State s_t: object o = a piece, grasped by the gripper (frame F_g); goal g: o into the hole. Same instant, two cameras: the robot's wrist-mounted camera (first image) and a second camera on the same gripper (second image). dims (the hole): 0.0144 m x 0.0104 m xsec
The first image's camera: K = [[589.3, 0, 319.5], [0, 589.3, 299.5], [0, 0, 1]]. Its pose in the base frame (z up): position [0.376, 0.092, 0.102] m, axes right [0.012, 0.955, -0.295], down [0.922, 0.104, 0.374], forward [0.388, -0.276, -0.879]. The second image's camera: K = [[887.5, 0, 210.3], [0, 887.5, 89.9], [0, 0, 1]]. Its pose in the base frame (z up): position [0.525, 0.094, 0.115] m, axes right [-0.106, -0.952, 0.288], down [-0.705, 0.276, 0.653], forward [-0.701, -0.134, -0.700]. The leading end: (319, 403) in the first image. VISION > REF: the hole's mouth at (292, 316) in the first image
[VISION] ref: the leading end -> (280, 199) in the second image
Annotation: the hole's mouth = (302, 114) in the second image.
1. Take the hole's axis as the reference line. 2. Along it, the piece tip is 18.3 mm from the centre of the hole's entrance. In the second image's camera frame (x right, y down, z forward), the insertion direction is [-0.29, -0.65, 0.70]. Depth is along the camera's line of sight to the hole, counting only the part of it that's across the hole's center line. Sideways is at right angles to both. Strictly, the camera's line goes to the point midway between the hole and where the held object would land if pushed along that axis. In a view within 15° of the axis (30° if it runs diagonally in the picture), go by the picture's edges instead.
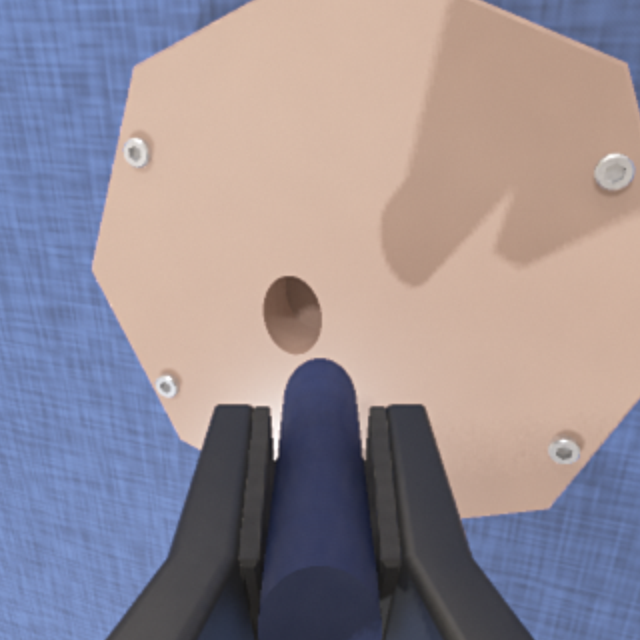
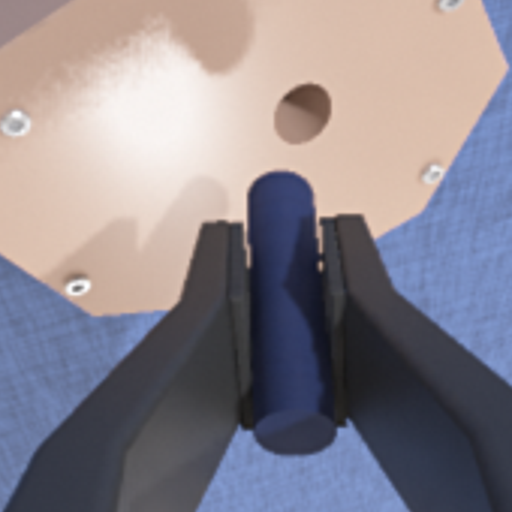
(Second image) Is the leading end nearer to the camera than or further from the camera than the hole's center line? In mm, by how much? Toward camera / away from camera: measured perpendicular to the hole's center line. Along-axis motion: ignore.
Nearer, 6.4 mm
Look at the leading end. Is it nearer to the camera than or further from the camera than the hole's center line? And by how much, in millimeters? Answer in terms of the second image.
Nearer, 6.4 mm
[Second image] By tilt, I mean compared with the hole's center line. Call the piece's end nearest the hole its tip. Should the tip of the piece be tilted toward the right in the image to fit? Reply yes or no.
no
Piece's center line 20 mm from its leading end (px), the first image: (319, 504)
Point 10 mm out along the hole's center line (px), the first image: (269, 342)
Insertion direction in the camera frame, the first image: [0.30, -0.37, 0.88]
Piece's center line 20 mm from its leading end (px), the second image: (288, 321)
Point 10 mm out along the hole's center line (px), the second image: (325, 157)
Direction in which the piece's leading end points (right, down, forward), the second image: [0.00, -0.72, 0.69]
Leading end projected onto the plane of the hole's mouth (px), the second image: (241, 116)
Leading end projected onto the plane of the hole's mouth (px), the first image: (352, 344)
